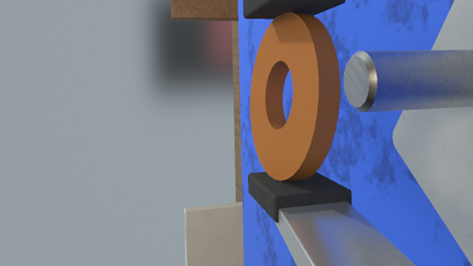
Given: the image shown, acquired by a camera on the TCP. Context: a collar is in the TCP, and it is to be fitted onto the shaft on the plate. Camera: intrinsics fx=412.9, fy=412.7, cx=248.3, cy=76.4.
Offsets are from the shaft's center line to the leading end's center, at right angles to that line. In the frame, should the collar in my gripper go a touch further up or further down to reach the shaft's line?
up

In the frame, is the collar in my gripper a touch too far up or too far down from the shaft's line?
down

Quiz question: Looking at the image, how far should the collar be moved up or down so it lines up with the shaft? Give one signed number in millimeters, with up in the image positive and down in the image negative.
+5 mm

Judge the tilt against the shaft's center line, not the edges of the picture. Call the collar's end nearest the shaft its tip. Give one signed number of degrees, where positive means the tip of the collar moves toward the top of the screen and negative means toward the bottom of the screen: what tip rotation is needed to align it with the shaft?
5

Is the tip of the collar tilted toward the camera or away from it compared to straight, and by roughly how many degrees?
Away from the camera, 5°

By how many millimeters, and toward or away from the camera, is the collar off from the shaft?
4 mm toward the camera.
